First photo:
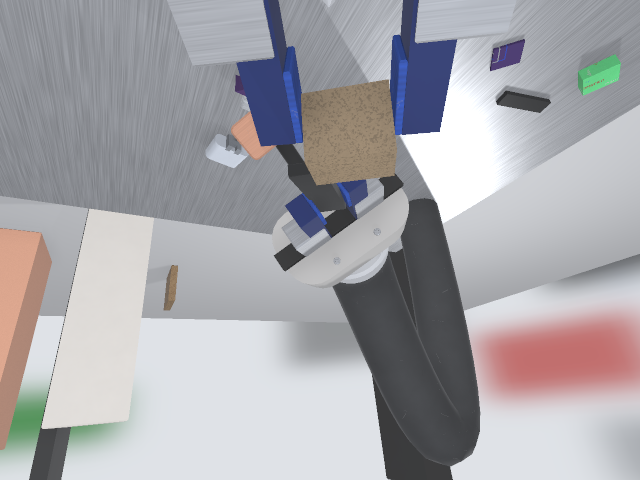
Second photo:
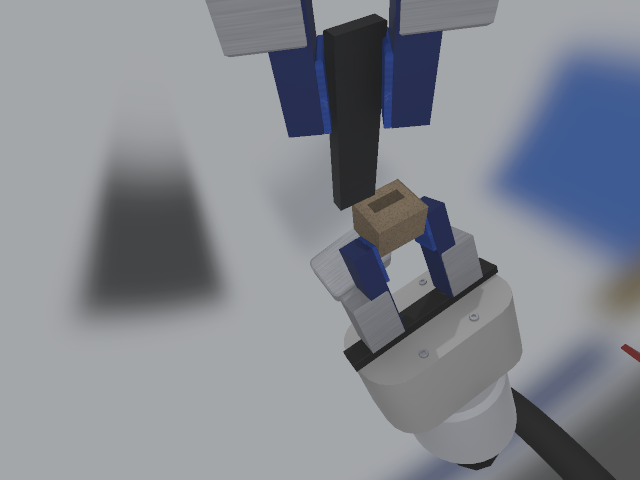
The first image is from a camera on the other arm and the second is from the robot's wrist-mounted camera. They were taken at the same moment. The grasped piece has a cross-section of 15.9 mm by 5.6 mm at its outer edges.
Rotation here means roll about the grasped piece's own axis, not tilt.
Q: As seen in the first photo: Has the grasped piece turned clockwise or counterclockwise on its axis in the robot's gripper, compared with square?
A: Clockwise
